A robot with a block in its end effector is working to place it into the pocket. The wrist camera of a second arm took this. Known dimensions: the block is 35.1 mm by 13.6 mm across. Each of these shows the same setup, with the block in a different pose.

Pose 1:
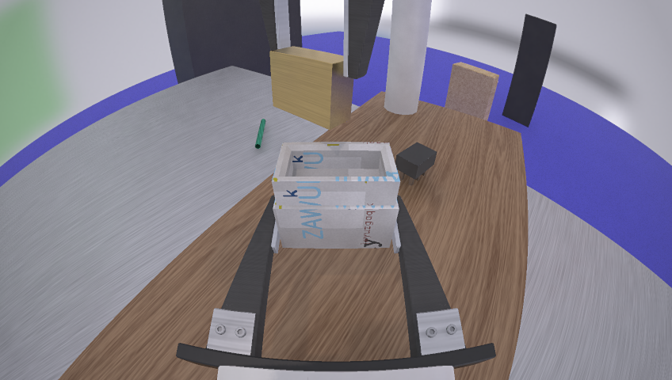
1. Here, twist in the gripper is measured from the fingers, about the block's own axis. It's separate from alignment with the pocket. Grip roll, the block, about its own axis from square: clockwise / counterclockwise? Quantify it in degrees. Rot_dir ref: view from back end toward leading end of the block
0°

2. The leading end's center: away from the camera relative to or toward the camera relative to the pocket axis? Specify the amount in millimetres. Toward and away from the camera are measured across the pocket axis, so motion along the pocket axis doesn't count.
away, 19.3 mm

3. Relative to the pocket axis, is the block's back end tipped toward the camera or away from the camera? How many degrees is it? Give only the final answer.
away, 1°

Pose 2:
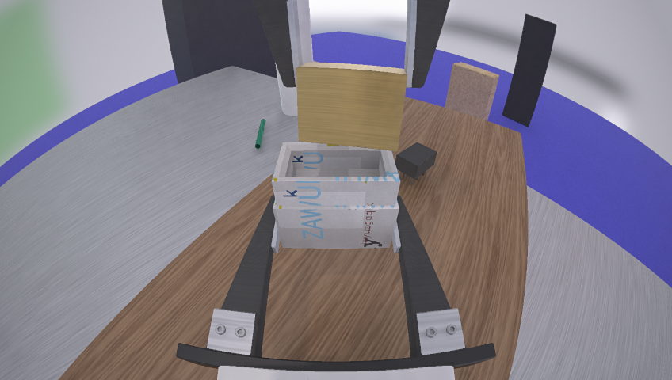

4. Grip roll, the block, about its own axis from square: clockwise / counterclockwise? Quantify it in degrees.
clockwise, 5°

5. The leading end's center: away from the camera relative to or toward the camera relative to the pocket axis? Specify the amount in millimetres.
toward, 4.4 mm

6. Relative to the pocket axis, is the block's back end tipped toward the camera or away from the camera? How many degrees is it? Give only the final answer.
away, 8°

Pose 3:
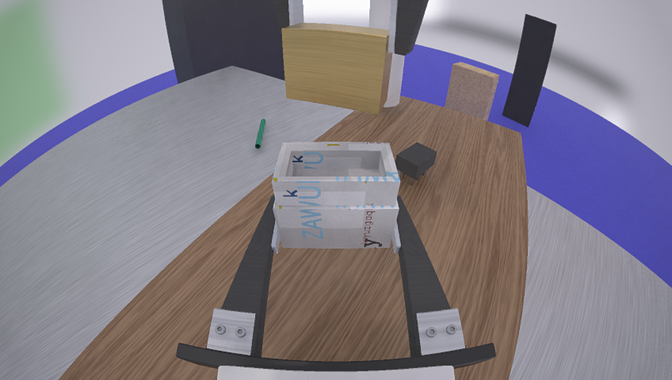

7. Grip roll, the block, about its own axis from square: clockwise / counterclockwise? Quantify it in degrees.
counterclockwise, 10°

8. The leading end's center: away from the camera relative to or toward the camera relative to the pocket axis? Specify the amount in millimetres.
away, 3.7 mm

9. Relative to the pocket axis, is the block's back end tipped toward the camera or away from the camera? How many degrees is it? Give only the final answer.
toward, 2°

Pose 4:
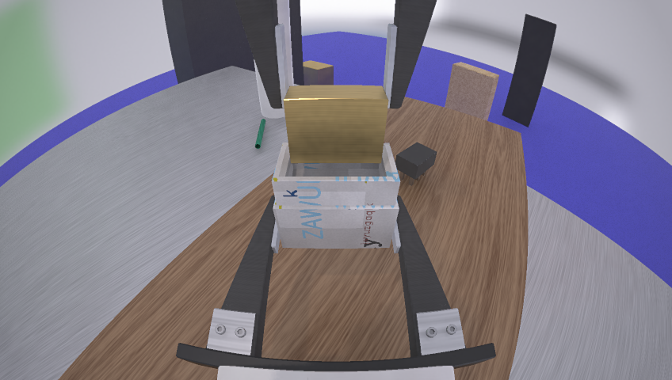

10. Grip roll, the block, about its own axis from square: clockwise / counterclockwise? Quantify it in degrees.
0°

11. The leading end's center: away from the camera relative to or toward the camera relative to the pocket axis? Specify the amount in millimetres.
0.0 mm

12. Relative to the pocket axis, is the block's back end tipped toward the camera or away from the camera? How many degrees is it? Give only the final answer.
0°

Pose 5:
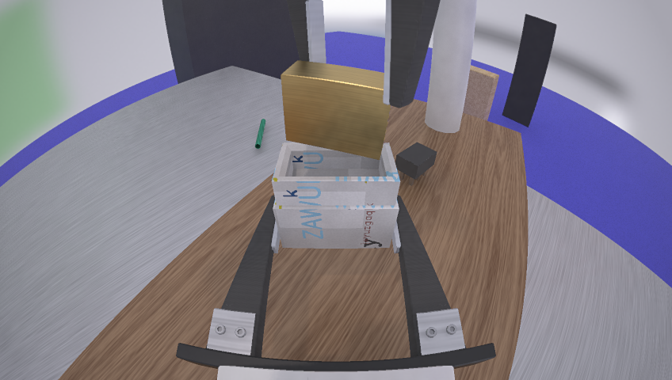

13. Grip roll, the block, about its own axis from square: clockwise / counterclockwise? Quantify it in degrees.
counterclockwise, 31°

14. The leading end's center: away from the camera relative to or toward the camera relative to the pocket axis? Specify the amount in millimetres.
toward, 3.4 mm

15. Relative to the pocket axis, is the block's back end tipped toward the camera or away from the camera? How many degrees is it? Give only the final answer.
toward, 6°

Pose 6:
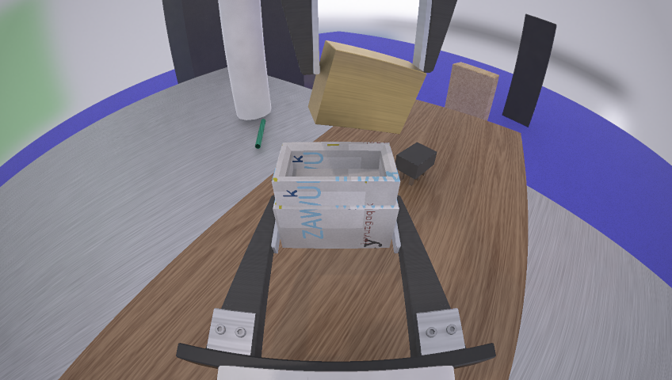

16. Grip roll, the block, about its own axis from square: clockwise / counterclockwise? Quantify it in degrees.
counterclockwise, 6°

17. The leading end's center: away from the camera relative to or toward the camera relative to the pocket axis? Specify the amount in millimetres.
away, 3.3 mm

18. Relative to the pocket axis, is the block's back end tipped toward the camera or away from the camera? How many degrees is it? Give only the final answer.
away, 2°

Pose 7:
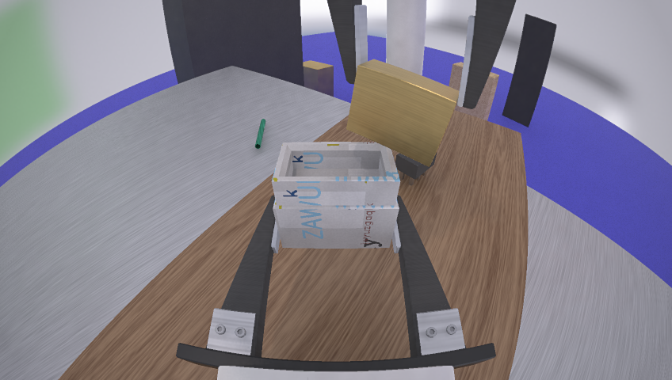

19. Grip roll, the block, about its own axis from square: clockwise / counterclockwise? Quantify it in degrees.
0°

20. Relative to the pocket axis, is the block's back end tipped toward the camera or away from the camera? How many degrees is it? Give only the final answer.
toward, 1°

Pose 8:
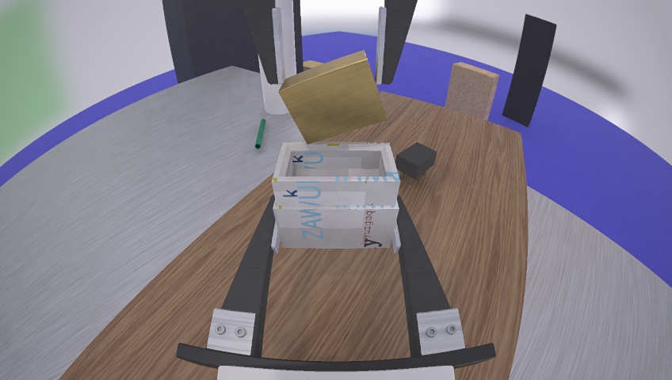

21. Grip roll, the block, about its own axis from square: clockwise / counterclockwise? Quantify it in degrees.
clockwise, 1°

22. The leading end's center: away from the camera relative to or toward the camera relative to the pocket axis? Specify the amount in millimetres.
away, 12.5 mm

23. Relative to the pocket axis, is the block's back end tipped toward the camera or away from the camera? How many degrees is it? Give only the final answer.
toward, 2°
